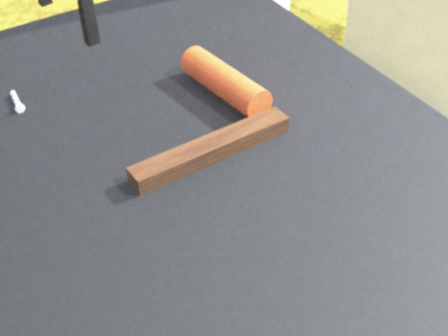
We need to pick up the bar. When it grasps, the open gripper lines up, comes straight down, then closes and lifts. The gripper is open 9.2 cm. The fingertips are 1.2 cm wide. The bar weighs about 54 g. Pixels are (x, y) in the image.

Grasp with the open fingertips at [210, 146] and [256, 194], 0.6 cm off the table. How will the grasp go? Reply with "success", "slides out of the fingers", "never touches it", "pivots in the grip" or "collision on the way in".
collision on the way in
